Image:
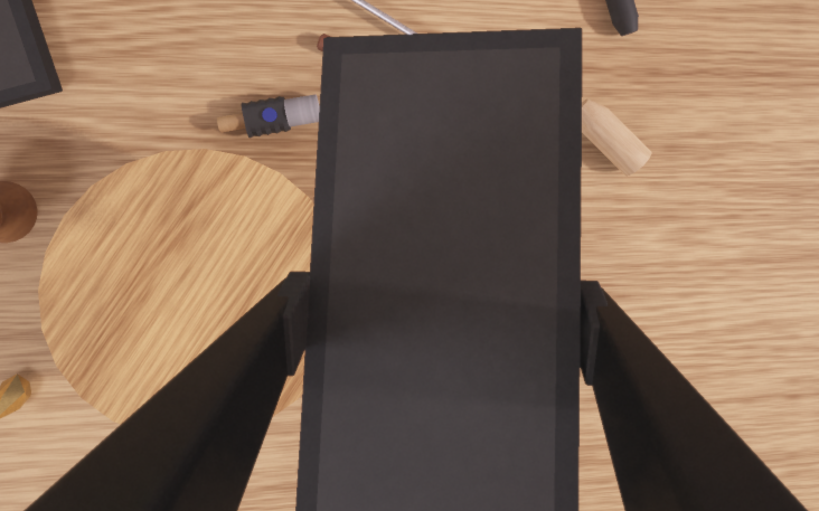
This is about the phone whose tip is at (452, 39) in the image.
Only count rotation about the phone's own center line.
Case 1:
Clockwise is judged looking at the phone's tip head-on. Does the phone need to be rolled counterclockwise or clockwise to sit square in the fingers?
Counterclockwise
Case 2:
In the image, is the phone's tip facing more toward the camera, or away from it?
Away
